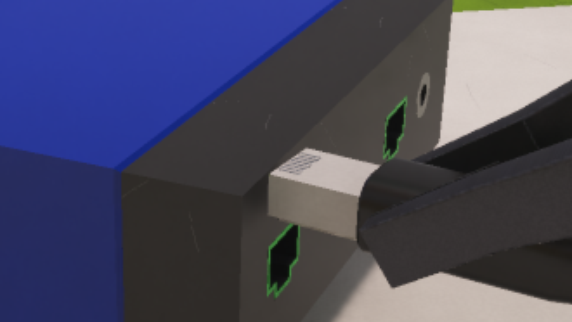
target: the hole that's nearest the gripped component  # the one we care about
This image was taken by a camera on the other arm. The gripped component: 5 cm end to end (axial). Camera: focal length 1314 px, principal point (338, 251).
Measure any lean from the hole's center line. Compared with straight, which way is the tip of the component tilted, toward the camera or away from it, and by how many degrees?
Away from the camera, 7°
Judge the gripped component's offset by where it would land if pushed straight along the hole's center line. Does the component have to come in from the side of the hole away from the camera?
No
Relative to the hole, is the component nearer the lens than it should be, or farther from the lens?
Nearer
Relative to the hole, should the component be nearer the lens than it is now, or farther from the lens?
Farther
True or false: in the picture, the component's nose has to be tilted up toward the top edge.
False
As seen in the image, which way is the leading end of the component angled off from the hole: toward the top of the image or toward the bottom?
top
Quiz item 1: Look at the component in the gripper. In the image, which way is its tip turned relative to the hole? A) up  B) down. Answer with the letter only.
A
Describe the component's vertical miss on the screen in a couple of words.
Too far up
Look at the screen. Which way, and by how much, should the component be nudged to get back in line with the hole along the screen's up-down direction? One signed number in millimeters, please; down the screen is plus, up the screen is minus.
+11.1 mm
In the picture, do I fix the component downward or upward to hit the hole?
Fix it downward in the picture.
